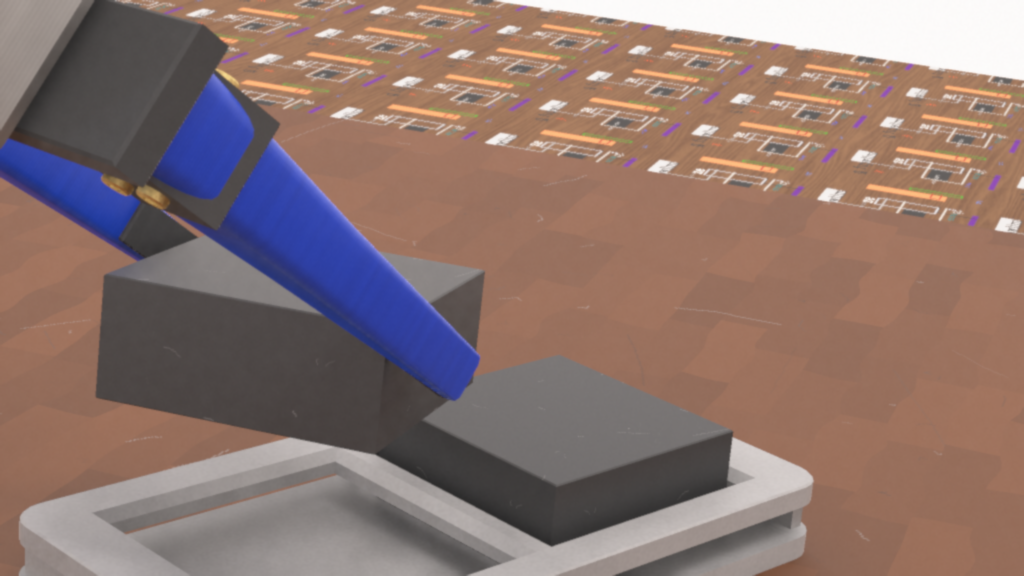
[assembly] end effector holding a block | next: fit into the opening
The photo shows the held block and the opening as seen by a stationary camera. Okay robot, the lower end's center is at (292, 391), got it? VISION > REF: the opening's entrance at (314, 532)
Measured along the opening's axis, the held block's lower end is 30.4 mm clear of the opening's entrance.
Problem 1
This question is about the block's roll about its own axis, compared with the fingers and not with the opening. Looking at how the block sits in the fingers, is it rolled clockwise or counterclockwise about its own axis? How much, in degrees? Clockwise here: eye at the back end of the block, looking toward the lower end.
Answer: counterclockwise, 29.0 deg

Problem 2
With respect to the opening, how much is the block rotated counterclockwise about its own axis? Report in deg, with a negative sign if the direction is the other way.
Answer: 28.8

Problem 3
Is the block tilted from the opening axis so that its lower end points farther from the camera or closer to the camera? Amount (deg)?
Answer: closer, 5.1 deg

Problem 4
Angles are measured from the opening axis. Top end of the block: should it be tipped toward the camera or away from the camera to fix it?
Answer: toward

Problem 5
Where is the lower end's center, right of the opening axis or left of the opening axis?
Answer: left

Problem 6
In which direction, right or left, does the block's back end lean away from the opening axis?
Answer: right

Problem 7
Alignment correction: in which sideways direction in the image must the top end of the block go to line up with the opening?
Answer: Left

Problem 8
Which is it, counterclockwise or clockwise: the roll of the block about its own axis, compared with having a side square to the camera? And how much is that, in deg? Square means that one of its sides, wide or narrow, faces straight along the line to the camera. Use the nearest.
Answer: clockwise, 21.4 deg

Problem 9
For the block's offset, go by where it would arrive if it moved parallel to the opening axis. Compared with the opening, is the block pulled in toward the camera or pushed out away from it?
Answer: Pulled in

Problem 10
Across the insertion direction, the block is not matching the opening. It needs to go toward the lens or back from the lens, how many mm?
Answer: Back from the lens, 10 mm.
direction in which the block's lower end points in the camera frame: [-0.11, 0.97, 0.23]
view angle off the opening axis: 64.8 deg
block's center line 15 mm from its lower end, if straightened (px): (296, 306)
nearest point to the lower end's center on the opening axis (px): (323, 372)
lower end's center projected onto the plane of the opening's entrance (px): (283, 554)
